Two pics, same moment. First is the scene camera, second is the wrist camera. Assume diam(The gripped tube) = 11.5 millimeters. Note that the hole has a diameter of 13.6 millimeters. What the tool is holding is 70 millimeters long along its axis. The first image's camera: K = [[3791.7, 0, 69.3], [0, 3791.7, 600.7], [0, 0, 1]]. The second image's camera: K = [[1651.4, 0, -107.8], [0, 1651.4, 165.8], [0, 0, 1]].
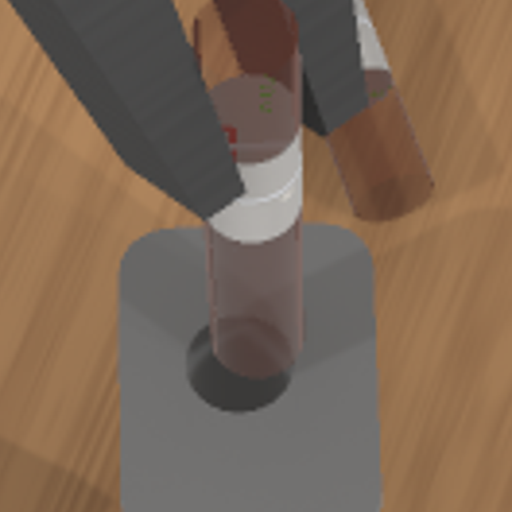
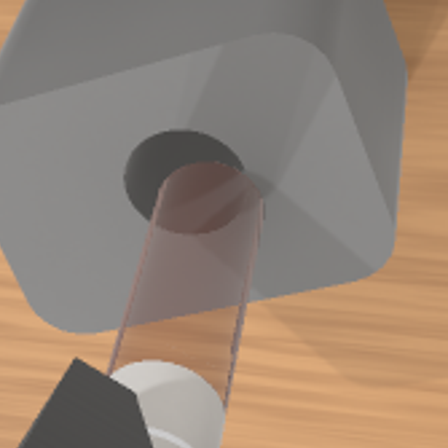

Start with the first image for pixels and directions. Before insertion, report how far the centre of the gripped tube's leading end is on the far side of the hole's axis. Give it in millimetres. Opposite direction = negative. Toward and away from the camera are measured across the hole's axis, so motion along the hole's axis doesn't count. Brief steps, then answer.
The first image: tip at (257, 340), hole at (239, 363)
The second image: tip at (211, 202), hole at (185, 183)
Let g be the gap along the axis, d the offset away from the first image's camera, and s the offset to the right in the first image
s ≈ 2.3 mm
In the first image it looks 2.8 mm out along the axis: 0.46 g + 0.89 d = 2.8
In the second image it looks 1.3 mm out along the axis: 0.55 g - 0.47 d + 0.69 s = 1.3
Solving: g = 1.5 mm, d = 2.4 mm
So: 2.4
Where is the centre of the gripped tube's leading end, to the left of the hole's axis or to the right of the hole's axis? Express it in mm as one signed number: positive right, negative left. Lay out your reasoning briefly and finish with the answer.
Tip at (257, 340), hole at (239, 363)
Gap along the axis ≈ 1.5 mm
Pushed straight in, it lands at (257, 345)
Its miss has a component of 18.6 px right
Scale that way ≈ 8.1 px/mm
Offset = 18.6 / 8.1 = 2.3 mm
So: 2.3
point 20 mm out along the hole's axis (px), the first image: (236, 286)
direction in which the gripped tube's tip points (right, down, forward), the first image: [0.06, 0.40, 0.91]
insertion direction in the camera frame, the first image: [0.06, 0.40, 0.91]
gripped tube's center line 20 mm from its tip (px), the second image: (184, 312)
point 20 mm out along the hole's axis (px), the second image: (156, 290)
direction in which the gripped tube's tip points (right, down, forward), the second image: [0.29, -0.53, 0.80]
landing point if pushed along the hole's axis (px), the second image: (213, 195)
